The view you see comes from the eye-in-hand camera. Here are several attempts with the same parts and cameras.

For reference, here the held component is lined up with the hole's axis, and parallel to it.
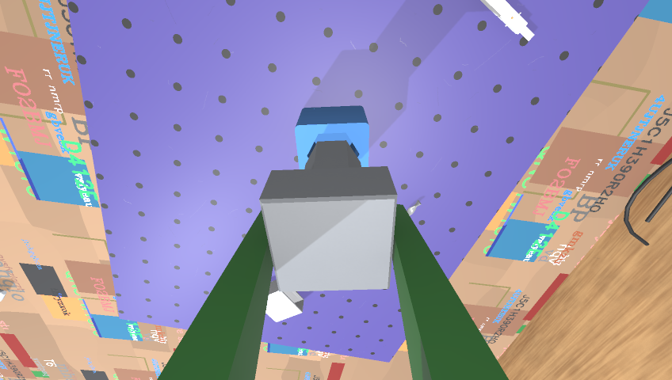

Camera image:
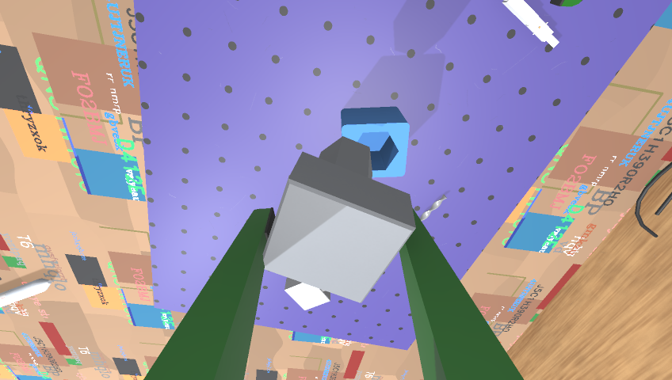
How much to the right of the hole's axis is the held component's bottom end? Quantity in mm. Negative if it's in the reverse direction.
-17.7
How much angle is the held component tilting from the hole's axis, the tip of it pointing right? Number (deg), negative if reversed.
6.9
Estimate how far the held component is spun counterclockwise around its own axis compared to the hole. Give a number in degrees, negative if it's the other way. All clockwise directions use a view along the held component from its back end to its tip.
-23.3
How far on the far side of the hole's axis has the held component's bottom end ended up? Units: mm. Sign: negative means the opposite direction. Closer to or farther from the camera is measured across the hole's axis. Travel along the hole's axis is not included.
-10.3
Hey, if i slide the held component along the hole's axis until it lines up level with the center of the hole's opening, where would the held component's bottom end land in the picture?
[345, 143]
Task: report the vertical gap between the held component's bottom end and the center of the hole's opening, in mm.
27.6

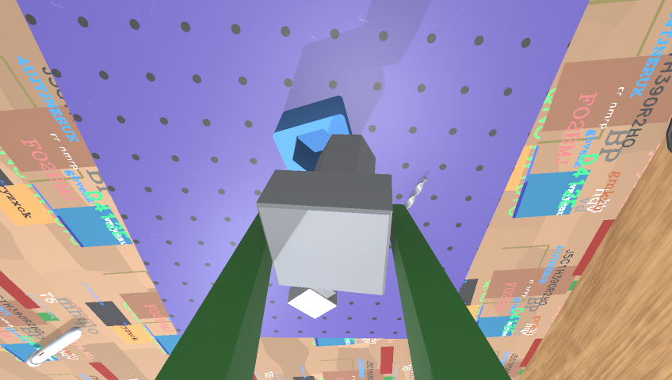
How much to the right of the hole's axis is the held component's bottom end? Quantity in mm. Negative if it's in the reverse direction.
17.5
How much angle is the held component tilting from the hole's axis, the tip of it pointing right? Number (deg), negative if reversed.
8.7
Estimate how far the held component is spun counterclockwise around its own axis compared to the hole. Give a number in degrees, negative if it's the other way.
-13.8
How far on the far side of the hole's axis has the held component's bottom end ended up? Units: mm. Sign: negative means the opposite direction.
-3.5
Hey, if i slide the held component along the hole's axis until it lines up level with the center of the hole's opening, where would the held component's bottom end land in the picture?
[346, 147]
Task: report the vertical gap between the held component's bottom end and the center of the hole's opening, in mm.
11.0

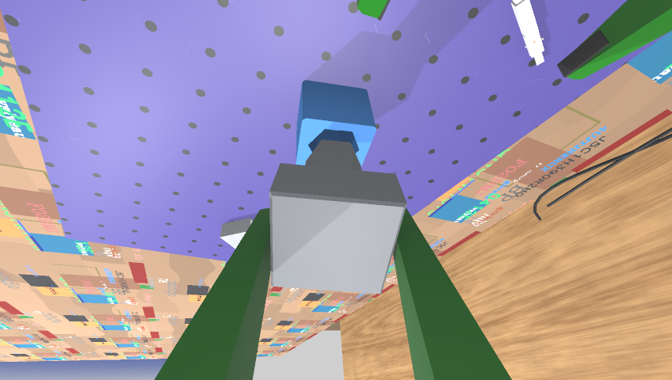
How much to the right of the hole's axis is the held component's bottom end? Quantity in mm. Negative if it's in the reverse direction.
-1.1
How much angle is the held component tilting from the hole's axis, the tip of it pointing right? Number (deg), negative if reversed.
2.5
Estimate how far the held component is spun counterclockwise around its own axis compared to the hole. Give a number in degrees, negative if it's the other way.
5.1
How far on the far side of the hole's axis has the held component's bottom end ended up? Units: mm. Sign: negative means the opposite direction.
-1.7
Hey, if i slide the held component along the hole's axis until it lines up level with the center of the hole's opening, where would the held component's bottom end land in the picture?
[332, 145]
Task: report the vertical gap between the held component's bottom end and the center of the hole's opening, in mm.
14.0

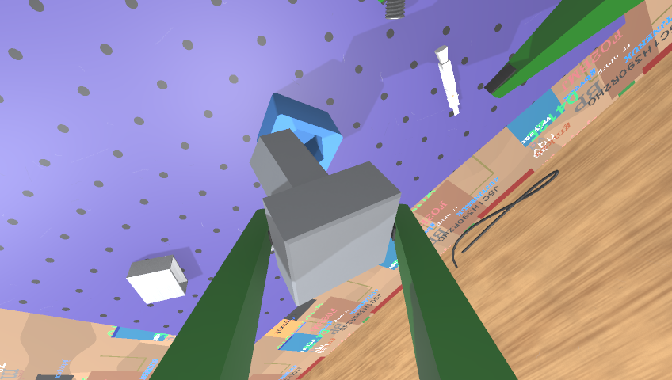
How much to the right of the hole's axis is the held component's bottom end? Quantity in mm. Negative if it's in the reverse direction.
-13.1
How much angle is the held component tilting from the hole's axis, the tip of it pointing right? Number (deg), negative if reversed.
-13.8
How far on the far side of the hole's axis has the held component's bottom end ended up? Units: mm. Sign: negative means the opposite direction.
-14.2
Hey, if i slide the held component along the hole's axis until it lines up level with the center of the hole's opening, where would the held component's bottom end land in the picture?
[274, 137]
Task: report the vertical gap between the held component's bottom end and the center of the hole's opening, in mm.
19.8

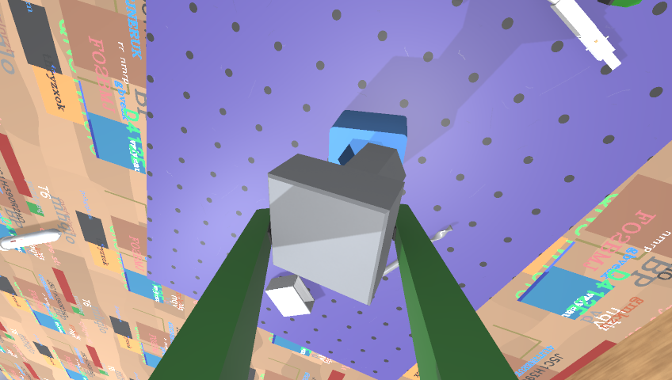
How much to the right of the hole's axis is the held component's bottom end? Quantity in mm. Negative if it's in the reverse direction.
8.6
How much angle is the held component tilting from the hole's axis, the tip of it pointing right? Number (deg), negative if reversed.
12.7
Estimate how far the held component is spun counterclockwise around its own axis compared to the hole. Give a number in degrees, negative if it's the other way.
-1.6
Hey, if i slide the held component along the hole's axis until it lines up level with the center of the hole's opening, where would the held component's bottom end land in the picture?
[379, 164]
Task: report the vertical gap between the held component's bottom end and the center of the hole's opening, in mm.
4.4

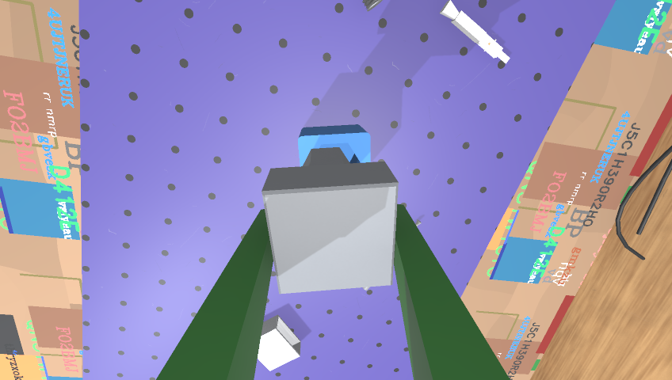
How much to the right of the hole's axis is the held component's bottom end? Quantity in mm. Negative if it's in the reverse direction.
-5.7
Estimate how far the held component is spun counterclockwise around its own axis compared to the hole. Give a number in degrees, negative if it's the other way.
0.0
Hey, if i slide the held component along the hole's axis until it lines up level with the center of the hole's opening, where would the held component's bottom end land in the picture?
[326, 166]
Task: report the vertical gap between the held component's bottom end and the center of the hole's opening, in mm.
8.6

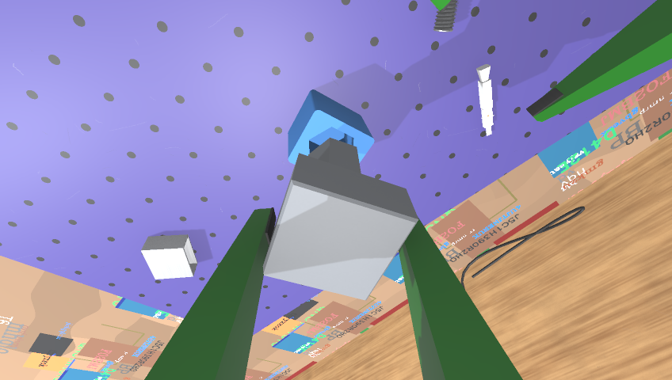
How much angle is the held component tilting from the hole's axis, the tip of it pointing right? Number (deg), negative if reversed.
6.6
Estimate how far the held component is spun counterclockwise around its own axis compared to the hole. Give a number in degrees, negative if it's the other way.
10.5
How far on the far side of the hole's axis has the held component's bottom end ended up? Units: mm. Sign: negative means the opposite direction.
-2.1
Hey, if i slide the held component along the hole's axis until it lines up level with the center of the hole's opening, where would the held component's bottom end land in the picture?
[330, 147]
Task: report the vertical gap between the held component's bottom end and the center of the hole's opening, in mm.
18.5
